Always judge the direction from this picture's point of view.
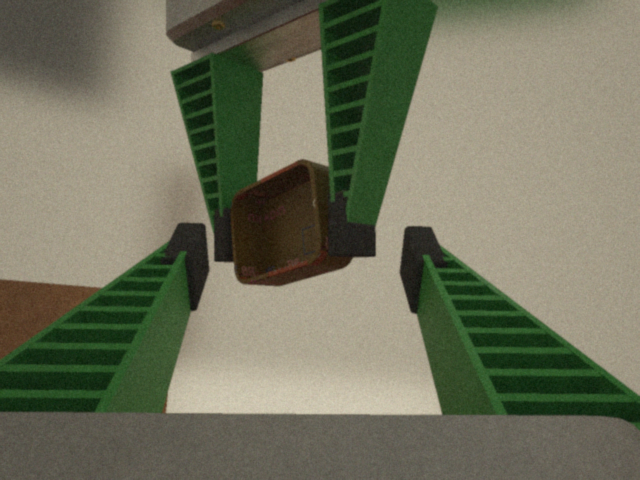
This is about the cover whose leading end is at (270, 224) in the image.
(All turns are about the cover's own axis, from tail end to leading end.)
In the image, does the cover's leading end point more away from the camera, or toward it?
toward
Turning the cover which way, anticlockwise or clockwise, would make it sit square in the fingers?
clockwise
